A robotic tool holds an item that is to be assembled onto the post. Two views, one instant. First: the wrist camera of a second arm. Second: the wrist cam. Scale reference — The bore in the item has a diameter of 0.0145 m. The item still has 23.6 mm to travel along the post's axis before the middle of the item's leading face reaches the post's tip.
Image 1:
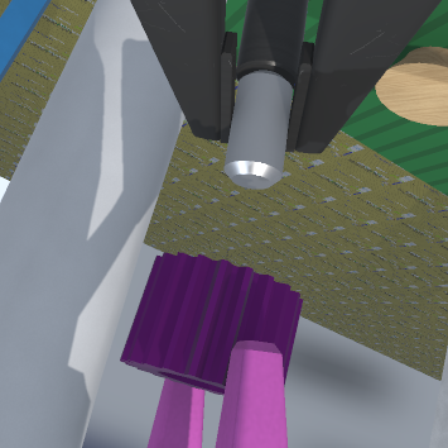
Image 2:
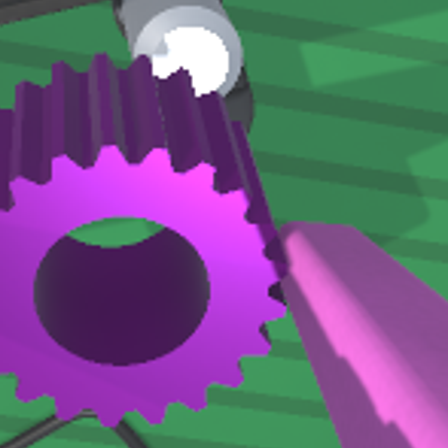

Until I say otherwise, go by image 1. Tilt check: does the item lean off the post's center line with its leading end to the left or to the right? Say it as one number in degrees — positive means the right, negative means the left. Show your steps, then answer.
Leading end at [228, 281]
10 mm back along its center line: [212, 338]
If it were straight, that would be at [219, 340]
The difference has a component of 7.2 px to the left
At about 5.86 px/mm, that's 7.2 / 5.86 = 1.2 mm
Its rear end leans asin(1.2 / 10) = 7° that way, so its leading end points to the right
=> 7
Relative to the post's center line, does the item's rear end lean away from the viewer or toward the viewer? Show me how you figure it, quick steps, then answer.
If it were straight, the item would be seen about 79° from end-on
It's seen about 77° from end-on
Its rear end leans 79 - 77 = 2° toward the viewer, so its leading end points away from the viewer
=> toward
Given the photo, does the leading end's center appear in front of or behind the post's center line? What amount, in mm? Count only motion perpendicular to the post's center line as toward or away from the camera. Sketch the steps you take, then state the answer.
Image 1: leading end at [228, 281], post at [251, 181]
Image 2: leading end at [111, 181], post at [190, 63]
Let g be the gap along the axis, d the offset away from image 1's camera, and s the offset to the right in image 1
s ≈ -1.6 mm
In image 1 it looks 18.1 mm out along the axis: 0.93 g + 0.36 d = 18.1
In image 2 it looks -11.0 mm across the axis (right is positive): 0.99 d + 0.12 s = -11.0
Solving: g = 23.7 mm, d = -10.9 mm
=> 10.9 mm in front
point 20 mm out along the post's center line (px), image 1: [237, 275]
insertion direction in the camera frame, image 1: [0.13, -0.90, 0.42]
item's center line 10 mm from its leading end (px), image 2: [116, 241]
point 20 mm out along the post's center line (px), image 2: [214, 126]
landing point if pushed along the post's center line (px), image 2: [100, 98]
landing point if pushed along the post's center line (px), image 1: [246, 160]
